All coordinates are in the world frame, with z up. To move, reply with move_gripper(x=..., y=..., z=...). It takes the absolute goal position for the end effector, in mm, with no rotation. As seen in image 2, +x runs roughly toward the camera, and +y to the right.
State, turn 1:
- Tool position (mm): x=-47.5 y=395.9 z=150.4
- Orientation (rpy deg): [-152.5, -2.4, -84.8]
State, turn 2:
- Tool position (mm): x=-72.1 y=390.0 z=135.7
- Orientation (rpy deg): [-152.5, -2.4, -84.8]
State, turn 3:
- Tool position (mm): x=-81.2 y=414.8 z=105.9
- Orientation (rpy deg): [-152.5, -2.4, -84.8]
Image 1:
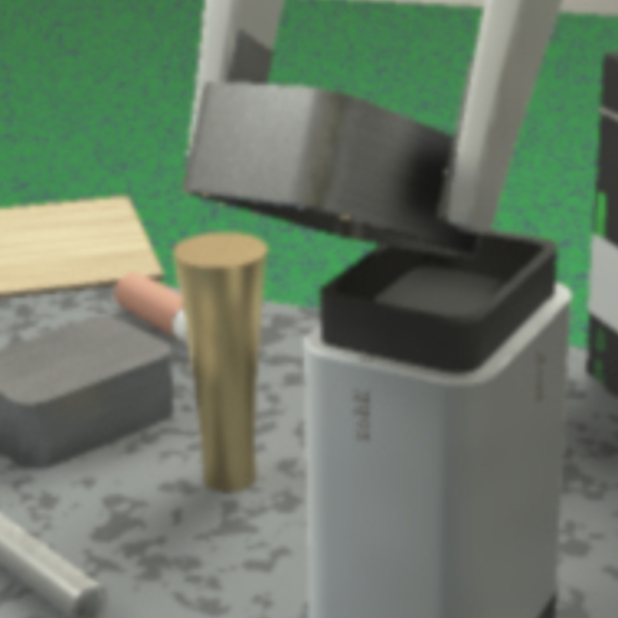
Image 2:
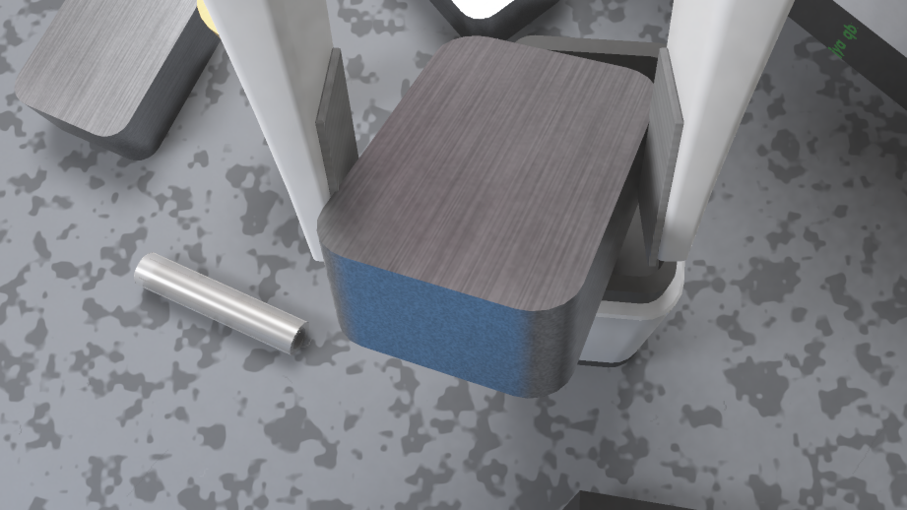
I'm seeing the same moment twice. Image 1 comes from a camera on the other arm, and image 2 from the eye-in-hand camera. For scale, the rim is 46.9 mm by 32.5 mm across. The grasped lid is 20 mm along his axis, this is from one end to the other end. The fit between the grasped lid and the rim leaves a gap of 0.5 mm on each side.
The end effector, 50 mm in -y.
move_gripper(x=-81.2, y=364.8, z=105.9)
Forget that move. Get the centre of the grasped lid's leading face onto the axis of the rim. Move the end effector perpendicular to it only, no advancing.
move_gripper(x=-101.4, y=428.1, z=105.9)
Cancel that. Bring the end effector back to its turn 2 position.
move_gripper(x=-72.1, y=390.0, z=135.7)
